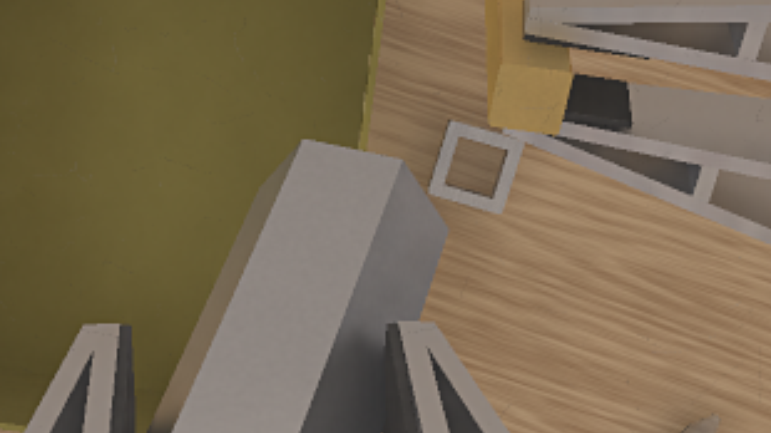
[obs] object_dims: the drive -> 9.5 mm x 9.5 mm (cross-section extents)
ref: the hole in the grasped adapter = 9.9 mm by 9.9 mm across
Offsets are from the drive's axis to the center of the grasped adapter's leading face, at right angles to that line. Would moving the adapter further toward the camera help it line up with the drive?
No

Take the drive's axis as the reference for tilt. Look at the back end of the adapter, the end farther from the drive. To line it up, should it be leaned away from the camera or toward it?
Toward it

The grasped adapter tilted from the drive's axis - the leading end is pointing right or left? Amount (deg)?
13 degrees right

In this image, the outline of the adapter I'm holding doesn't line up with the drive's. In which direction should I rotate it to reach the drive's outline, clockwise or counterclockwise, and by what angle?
Clockwise, 4°.

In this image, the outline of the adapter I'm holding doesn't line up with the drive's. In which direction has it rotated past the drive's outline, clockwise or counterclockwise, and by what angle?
Counterclockwise, 4°.
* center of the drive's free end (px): (529,99)
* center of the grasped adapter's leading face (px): (353,206)
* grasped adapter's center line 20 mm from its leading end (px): (299,341)
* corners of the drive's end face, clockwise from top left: (500,62), (574,72), (558,135), (487,125)
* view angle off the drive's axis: 28 degrees
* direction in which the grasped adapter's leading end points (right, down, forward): [0.34, -0.72, 0.60]
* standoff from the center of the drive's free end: 30 mm
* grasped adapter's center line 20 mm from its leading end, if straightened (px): (339,310)
